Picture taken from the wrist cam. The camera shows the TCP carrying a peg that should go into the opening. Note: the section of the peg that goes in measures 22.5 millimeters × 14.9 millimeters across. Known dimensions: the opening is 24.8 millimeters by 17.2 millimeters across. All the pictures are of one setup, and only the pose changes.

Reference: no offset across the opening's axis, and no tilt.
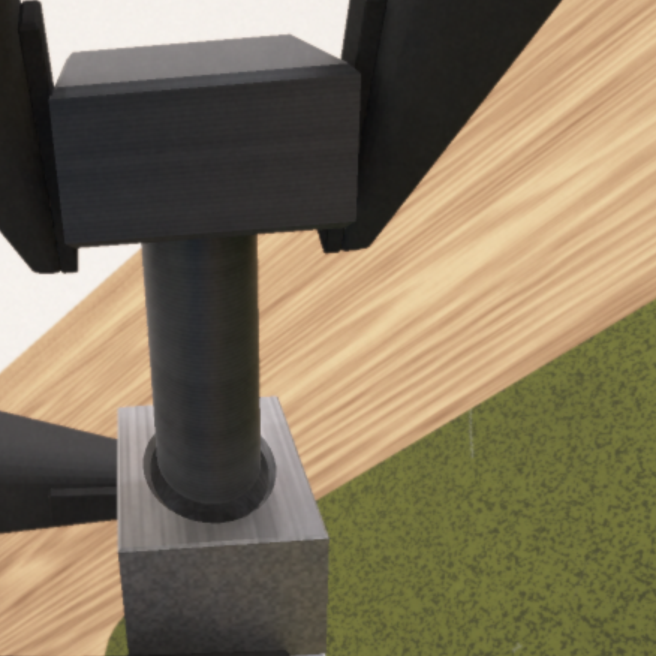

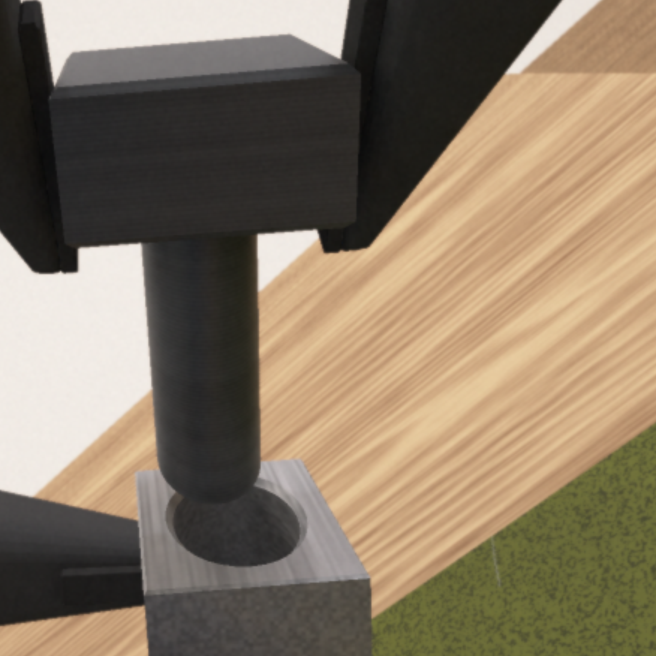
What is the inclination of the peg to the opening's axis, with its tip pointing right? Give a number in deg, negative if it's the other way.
-1

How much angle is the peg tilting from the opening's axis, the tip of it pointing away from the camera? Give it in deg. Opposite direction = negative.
12

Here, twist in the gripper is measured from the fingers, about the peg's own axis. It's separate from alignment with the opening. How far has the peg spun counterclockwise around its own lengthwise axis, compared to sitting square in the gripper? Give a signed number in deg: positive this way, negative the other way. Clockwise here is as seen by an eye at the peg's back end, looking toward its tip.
0

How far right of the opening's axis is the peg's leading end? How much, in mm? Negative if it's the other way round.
-3.3
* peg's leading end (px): (208, 454)
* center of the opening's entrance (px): (234, 514)
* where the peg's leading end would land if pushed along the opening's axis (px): (210, 494)

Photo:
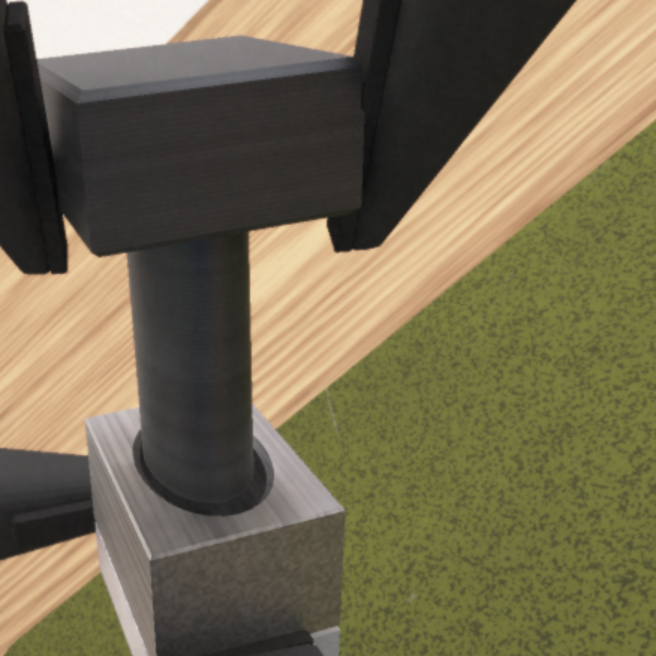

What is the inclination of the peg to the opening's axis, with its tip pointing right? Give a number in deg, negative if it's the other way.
1

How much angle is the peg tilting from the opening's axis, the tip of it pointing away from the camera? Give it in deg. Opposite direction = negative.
0

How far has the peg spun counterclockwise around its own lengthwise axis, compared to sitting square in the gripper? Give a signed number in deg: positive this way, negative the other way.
15

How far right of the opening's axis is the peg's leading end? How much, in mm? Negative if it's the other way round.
-0.6
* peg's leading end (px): (196, 455)
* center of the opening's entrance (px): (201, 457)
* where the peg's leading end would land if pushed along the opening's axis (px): (196, 456)

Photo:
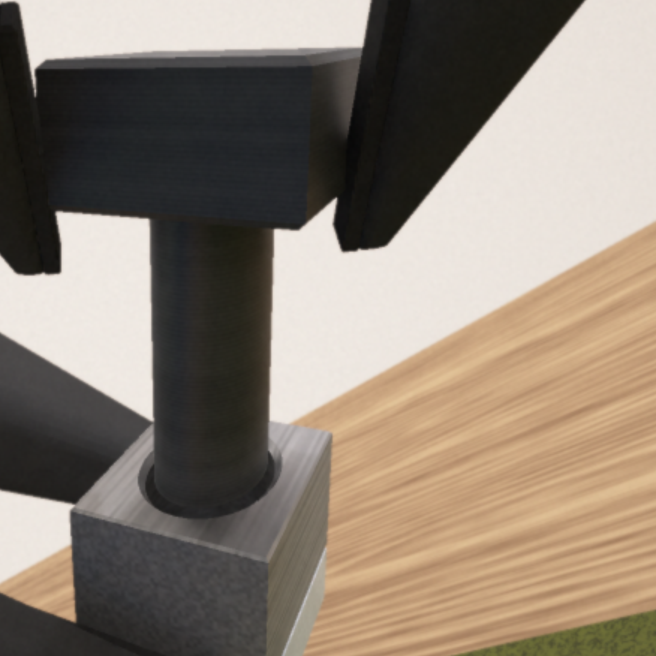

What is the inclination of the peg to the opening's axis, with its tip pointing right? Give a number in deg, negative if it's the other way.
0

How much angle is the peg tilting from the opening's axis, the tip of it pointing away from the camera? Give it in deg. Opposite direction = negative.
0

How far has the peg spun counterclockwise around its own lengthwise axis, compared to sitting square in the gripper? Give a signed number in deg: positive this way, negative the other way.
-26

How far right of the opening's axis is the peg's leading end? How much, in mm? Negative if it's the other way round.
0.1
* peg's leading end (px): (212, 465)
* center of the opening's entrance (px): (211, 466)
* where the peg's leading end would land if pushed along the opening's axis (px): (212, 466)

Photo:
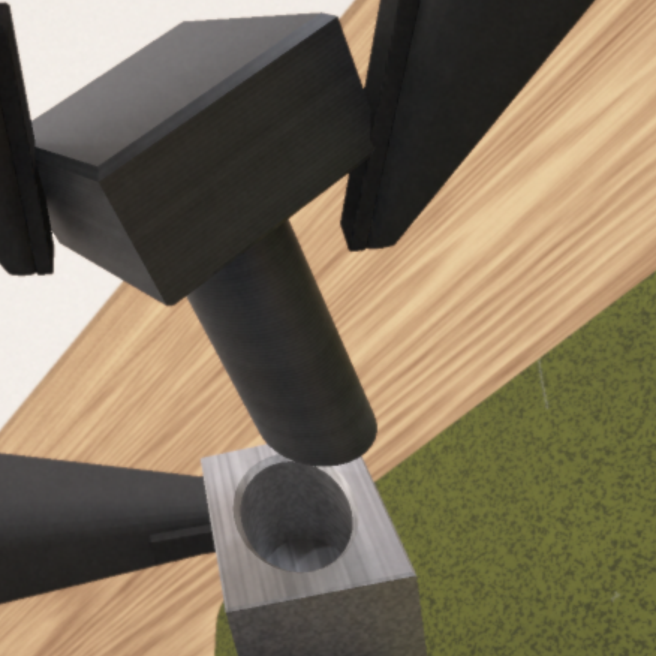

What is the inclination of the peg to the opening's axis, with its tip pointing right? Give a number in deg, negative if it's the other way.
12

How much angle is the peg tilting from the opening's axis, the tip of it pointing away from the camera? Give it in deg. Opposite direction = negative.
5

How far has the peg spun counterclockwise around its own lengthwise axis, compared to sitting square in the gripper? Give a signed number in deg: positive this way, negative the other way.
27

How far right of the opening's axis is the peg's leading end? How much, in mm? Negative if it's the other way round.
5.4
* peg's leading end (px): (312, 419)
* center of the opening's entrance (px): (293, 507)
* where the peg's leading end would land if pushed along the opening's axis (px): (328, 505)

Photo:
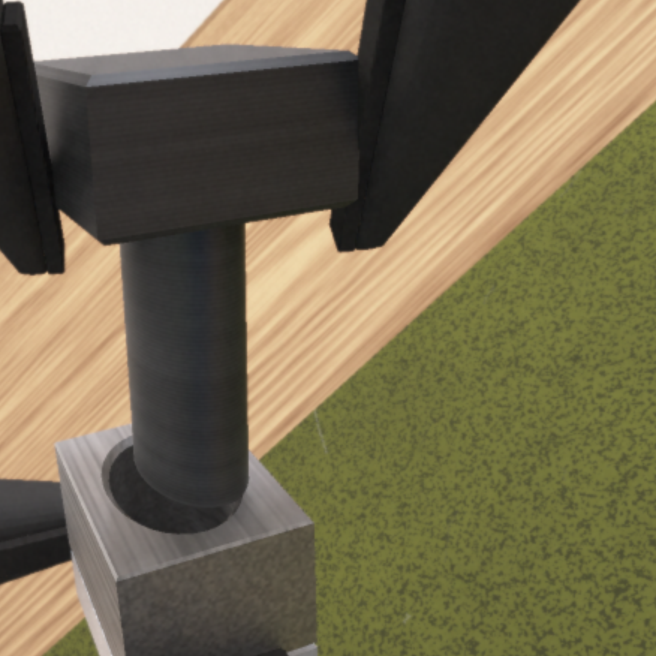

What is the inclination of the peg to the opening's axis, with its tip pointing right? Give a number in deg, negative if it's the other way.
-2

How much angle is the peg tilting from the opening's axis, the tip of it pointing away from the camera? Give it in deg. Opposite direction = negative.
-1

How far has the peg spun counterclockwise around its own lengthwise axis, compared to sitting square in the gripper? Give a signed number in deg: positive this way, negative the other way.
19

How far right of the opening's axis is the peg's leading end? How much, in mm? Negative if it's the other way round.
2.9
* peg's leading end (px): (189, 463)
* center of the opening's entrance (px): (170, 476)
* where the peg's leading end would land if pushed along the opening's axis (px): (190, 473)

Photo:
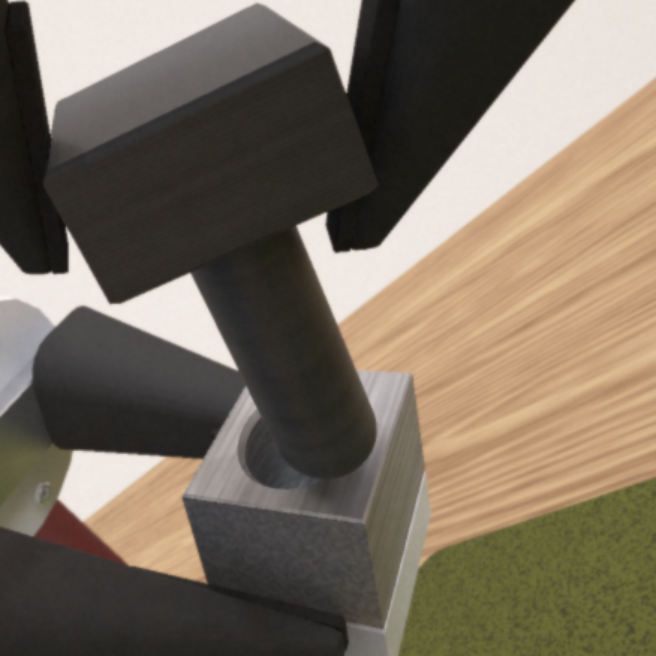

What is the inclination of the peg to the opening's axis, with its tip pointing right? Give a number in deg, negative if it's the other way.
10

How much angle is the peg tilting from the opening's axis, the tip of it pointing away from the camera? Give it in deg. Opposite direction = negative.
3

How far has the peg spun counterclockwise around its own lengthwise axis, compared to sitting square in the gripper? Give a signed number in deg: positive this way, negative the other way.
2

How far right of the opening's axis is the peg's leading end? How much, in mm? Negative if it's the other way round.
3.1
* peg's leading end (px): (322, 425)
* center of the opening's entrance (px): (302, 430)
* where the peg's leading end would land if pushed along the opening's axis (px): (326, 447)
